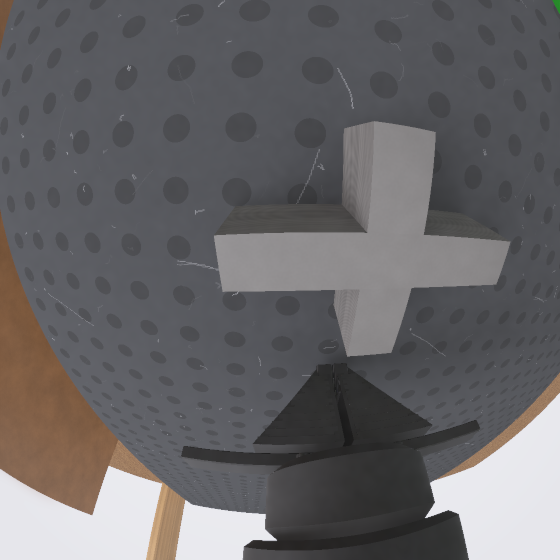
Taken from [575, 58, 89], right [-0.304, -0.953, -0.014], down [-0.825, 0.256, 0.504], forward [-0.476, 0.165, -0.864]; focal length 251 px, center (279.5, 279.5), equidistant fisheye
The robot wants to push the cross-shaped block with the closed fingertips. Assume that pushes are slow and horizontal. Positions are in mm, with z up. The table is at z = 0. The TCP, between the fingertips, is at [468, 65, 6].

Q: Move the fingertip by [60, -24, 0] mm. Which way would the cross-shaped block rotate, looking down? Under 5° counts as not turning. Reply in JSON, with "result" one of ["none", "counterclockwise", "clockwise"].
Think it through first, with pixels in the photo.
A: The push goes from [330, 372] to [362, 260].
In the photo, it goes mostly up.
The center of mass is at [374, 241]. Projected to the push's height, it's at [366, 232].
The push's line passes through the center of mass.
Pushing up, through the center of mass, slides it with almost no turn.
Answer: {"result": "none"}
